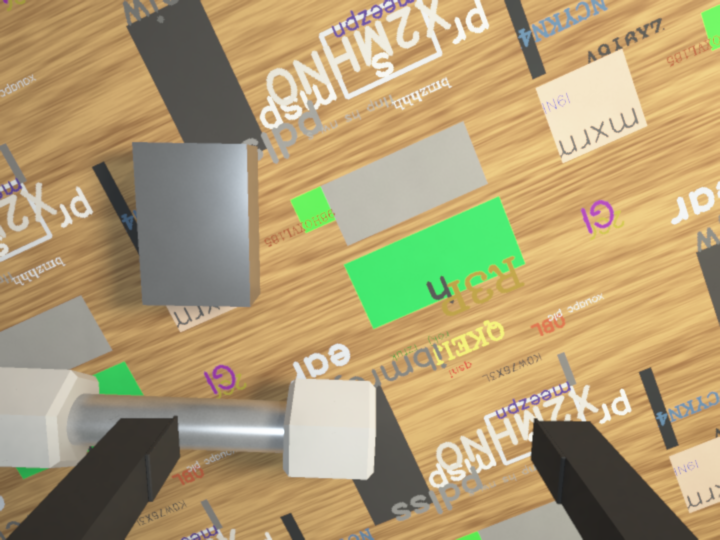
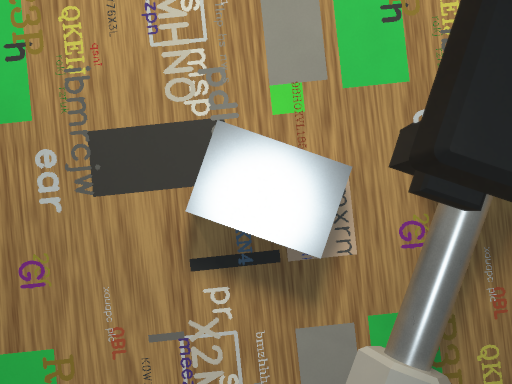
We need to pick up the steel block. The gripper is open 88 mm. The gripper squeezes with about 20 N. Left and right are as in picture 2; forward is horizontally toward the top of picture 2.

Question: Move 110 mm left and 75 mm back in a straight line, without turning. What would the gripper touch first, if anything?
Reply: Nothing
